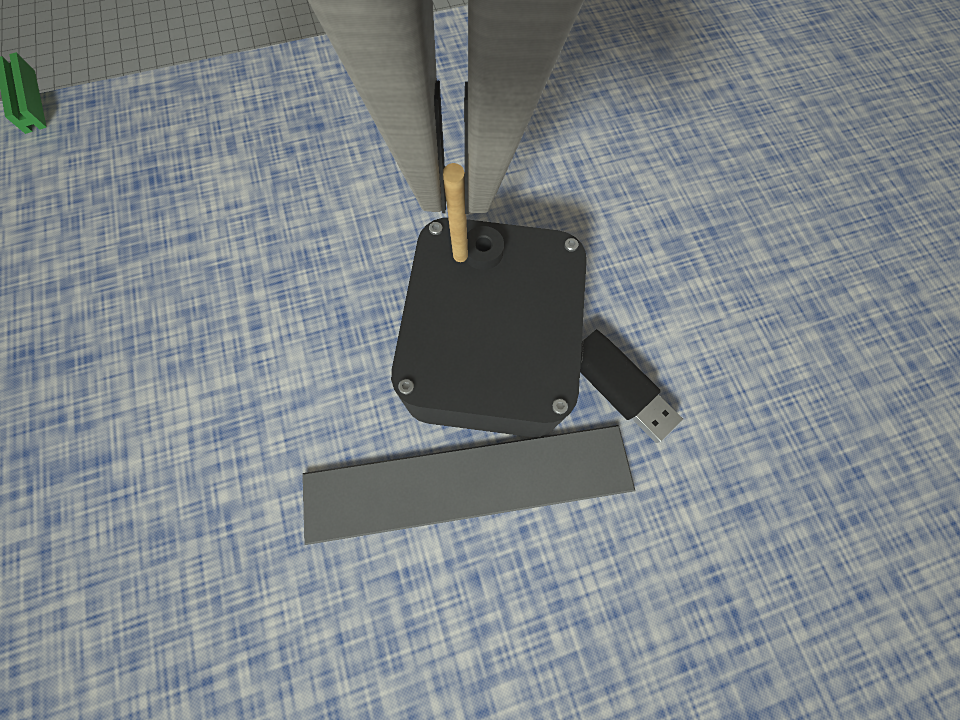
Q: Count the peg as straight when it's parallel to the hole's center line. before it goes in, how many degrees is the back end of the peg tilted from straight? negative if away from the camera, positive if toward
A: +8°
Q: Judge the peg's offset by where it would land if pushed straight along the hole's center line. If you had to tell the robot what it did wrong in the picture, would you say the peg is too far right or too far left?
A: I'd say it's too far left.
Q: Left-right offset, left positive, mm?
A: 7.3 mm
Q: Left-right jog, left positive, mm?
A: -7.3 mm
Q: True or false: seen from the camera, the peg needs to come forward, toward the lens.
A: False
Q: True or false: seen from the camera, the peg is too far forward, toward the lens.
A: True
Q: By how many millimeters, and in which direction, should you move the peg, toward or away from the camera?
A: 7.6 mm away from the camera
